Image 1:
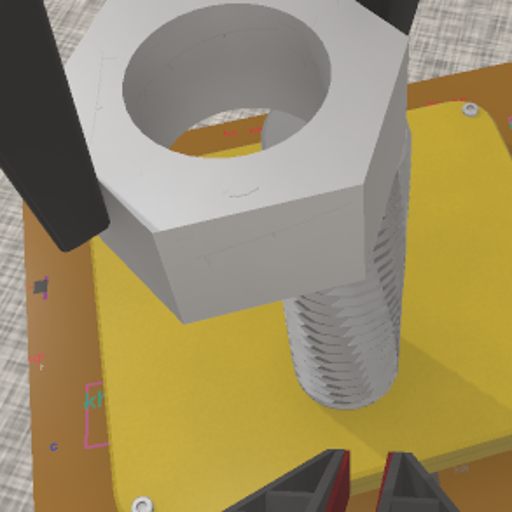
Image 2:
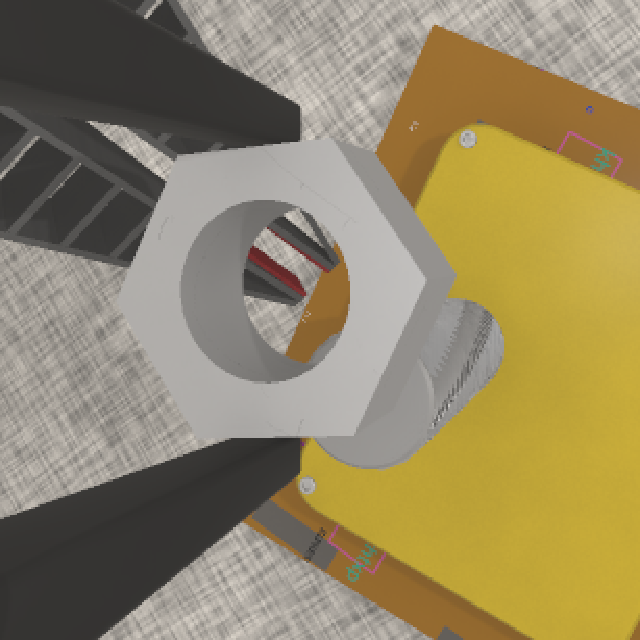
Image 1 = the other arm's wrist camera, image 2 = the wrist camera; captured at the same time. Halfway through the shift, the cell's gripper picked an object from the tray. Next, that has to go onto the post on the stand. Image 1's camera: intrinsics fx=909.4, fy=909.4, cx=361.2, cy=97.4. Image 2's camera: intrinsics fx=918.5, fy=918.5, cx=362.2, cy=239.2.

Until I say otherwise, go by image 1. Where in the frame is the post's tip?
x=335, y=132

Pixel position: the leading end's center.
x=246, y=177

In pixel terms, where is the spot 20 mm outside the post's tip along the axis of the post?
x=331, y=40

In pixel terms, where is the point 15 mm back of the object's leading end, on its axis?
x=233, y=104

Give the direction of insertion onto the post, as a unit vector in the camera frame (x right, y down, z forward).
[0.01, 0.65, 0.76]

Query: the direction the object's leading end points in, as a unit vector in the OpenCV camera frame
[0.01, 0.65, 0.76]

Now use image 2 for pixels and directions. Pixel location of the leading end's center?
x=315, y=285

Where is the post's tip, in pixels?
x=364, y=399

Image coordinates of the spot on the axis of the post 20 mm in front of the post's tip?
x=324, y=422

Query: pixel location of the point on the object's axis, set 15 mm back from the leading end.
x=278, y=289

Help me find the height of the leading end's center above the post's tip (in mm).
10

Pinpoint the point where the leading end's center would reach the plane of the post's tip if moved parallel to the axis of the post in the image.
x=336, y=282

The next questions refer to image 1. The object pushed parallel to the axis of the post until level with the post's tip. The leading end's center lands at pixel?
x=254, y=220

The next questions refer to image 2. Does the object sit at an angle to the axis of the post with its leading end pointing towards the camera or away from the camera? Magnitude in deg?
0°

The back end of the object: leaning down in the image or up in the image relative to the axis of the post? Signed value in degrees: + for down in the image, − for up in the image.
0

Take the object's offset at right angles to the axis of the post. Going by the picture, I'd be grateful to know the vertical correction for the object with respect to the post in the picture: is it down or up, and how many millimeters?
Down, 20 mm

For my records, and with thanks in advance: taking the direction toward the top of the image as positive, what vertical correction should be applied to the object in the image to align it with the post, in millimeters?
-20 mm
